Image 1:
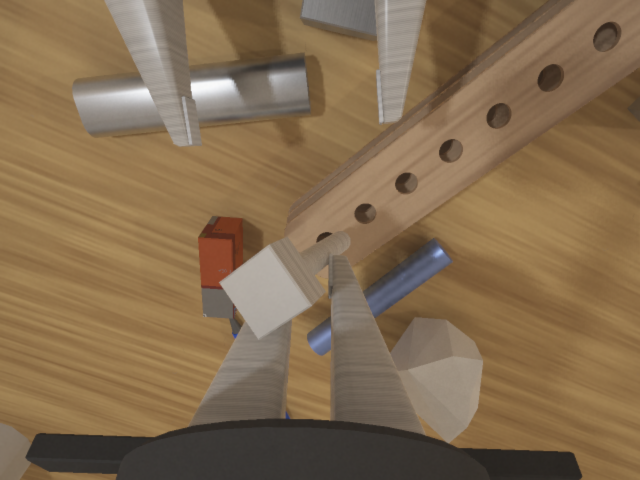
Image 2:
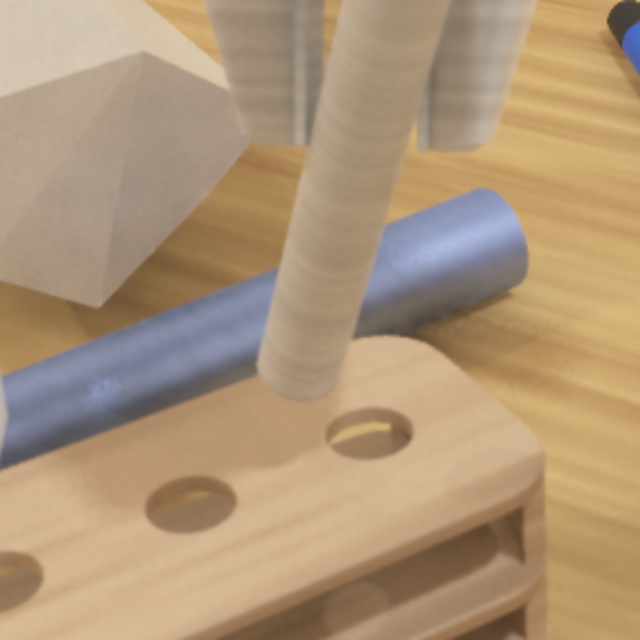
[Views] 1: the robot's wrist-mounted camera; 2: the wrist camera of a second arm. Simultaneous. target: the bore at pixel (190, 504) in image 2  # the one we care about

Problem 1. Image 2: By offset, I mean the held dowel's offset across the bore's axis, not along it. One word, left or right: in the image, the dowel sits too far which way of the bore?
right
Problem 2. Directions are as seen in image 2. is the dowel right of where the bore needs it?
yes
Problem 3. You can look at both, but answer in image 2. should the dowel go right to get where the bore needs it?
no
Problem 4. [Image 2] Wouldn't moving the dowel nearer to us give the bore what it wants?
Yes
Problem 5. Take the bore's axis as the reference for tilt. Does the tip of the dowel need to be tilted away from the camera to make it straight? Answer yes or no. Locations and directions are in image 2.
no
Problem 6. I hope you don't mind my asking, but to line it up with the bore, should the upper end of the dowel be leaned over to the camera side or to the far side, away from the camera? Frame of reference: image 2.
Far side
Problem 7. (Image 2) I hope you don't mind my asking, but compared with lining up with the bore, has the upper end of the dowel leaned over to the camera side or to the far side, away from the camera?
Camera side
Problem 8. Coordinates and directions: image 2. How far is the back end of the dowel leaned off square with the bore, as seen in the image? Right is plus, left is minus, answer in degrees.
12°
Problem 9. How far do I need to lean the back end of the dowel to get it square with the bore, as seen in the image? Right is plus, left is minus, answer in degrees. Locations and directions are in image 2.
-12°
